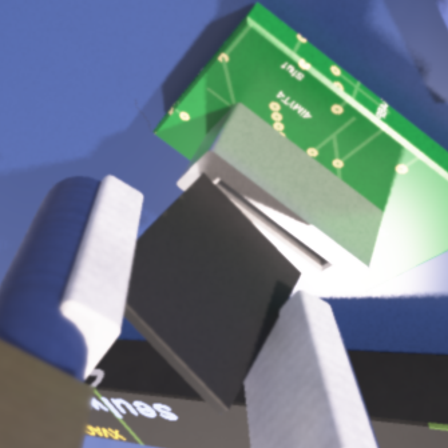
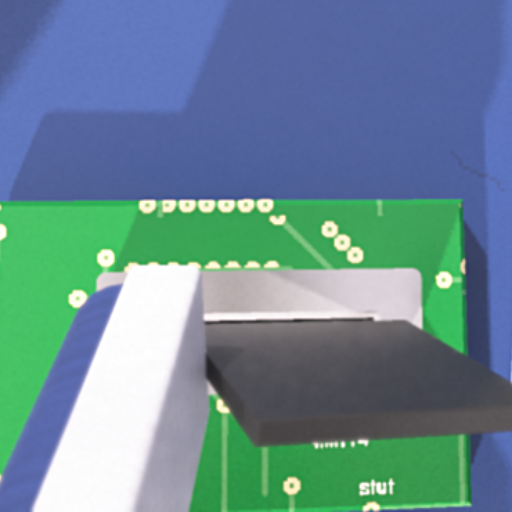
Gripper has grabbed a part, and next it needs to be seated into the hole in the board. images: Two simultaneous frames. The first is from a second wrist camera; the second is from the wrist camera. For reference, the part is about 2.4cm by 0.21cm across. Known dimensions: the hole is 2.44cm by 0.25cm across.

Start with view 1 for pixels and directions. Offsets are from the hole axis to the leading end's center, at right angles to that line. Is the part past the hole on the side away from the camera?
No

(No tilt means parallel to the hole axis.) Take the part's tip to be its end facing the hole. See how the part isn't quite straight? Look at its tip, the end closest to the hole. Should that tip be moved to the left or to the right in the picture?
Left

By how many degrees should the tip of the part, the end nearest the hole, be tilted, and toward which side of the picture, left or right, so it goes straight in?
7° to the left

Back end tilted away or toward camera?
toward

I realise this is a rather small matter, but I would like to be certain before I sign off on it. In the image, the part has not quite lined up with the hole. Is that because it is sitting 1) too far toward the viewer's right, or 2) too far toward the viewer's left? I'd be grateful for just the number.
2

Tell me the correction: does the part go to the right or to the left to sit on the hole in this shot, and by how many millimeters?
To the right, 3.4 millimeters
